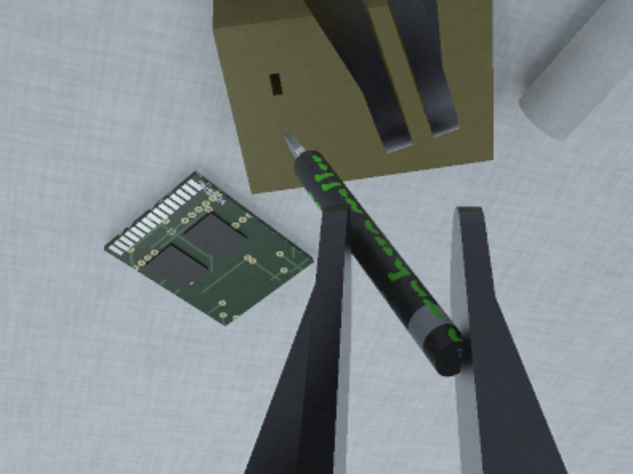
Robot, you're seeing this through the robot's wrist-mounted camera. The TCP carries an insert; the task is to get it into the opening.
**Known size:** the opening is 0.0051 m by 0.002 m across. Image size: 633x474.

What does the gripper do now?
Swing the insert's rear end 20 degrees to the left and 2 degrees away from the viewer, pivoting on its tip. Turn it 11 degrees clockwise, as seen from its rear end. Move the insert 2 mm to the left and 2 mm away from the viewer. Then push it straight in.

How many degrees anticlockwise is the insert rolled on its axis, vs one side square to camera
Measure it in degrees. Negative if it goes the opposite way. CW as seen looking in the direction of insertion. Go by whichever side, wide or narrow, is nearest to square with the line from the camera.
-10
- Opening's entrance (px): (276, 84)
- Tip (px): (290, 140)
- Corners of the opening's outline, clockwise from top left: (269, 74), (279, 72), (283, 94), (273, 95)
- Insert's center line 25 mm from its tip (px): (348, 218)
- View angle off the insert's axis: 38 degrees
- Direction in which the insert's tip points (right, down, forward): [-0.45, -0.57, 0.69]
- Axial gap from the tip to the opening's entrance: 22 mm
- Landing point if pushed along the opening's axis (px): (285, 75)
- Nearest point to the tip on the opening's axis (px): (279, 150)
